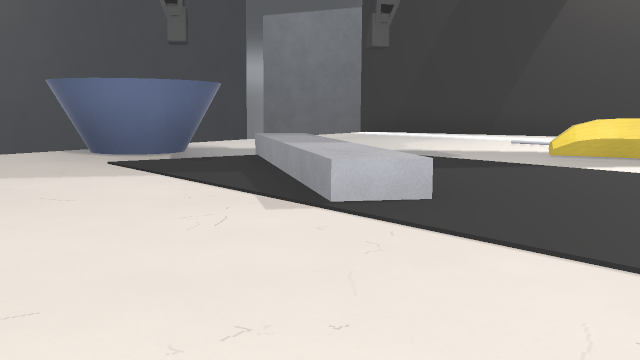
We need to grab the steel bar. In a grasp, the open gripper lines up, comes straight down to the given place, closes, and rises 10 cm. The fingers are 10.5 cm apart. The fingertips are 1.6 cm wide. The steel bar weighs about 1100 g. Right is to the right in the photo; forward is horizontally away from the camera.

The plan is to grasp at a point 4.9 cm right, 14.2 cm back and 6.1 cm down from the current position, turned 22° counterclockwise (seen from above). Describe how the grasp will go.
It slips out as the fingers close.
